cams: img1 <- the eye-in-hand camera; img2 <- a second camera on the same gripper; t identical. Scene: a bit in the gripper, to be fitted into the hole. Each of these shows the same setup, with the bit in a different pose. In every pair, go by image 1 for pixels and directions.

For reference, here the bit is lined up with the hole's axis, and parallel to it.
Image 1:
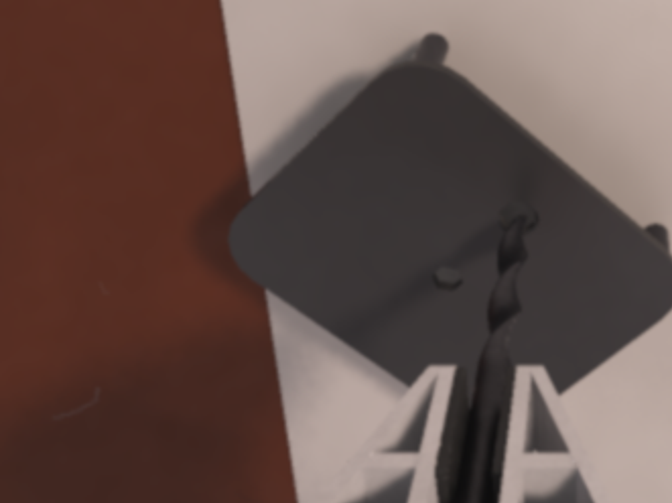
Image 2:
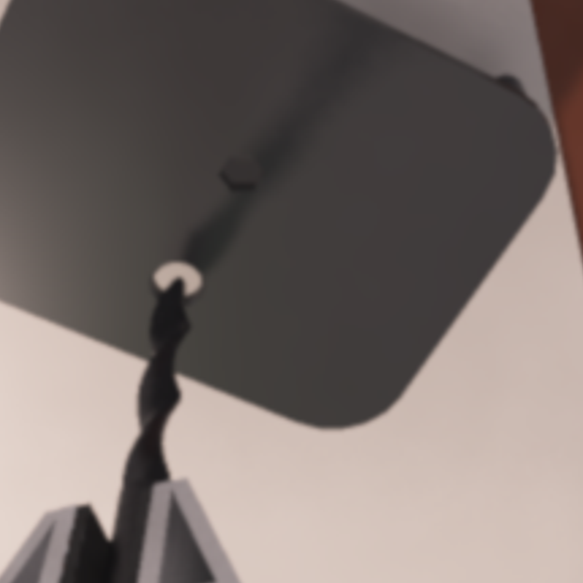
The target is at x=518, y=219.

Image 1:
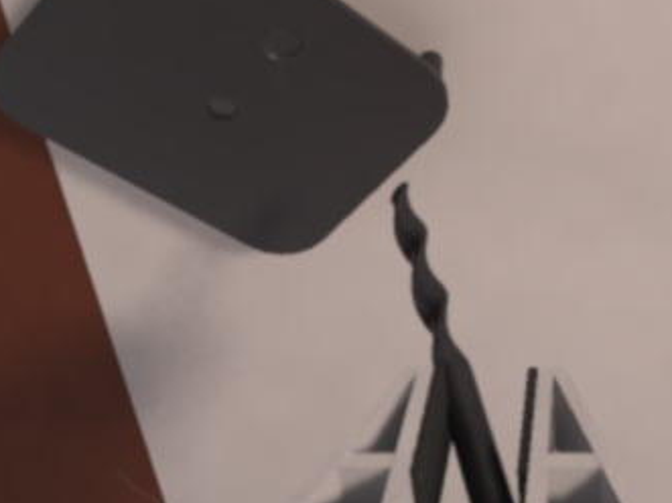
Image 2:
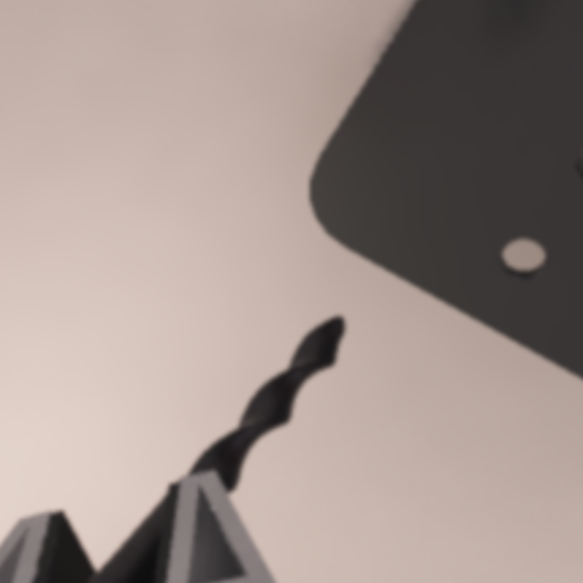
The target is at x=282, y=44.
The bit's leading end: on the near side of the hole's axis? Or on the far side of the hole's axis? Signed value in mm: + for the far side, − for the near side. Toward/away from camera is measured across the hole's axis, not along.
5.4
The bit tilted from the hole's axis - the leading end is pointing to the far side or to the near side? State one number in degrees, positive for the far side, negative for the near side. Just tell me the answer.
-4
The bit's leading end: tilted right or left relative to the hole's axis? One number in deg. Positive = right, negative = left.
-16
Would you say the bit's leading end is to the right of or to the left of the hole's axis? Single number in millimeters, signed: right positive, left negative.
22.7
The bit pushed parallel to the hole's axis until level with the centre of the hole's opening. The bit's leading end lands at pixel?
x=407, y=93
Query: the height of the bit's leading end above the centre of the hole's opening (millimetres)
28.9 mm

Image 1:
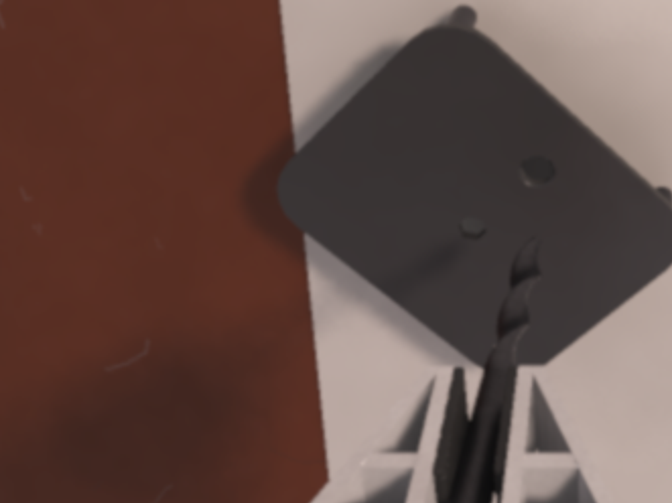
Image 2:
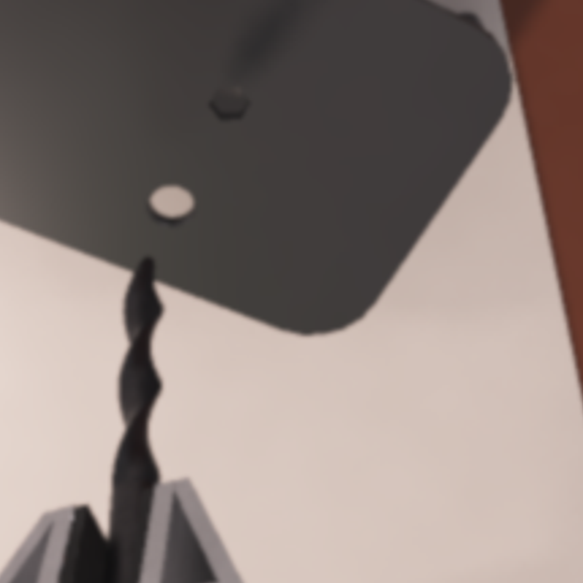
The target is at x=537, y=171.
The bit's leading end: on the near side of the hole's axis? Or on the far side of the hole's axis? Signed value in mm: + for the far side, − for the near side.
3.3
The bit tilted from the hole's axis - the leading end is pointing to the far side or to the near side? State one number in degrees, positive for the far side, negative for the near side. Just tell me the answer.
3
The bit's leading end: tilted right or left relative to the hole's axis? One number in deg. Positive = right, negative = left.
2
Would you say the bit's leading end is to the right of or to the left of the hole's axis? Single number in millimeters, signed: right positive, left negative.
1.5
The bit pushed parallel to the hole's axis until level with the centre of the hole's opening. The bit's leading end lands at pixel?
x=542, y=188
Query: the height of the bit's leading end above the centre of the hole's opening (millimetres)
18.5 mm

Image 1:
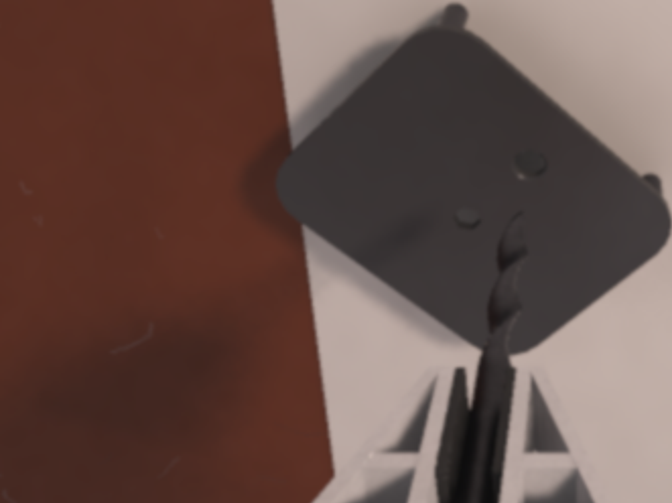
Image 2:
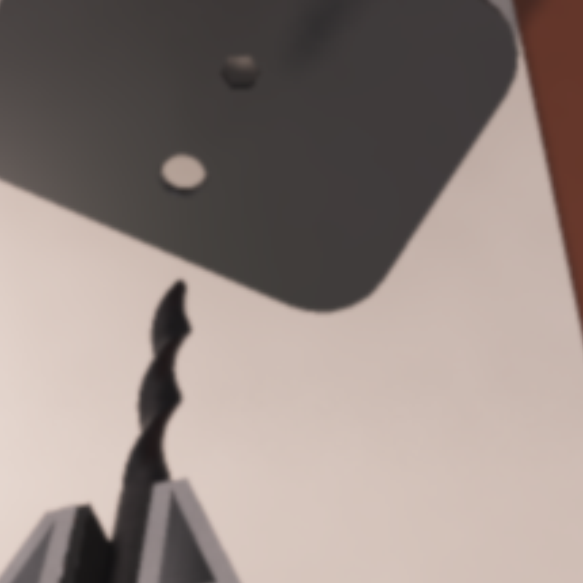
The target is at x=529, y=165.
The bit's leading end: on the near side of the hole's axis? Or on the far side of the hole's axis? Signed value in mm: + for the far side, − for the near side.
-3.8
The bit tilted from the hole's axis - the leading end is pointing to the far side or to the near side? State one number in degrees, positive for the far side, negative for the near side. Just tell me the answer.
0
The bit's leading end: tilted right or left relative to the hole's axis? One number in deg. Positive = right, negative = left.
0
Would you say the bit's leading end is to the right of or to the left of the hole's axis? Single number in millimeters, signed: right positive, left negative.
-0.7
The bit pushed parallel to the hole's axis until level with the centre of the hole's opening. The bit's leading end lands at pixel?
x=528, y=147
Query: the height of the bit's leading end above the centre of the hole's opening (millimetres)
22.9 mm
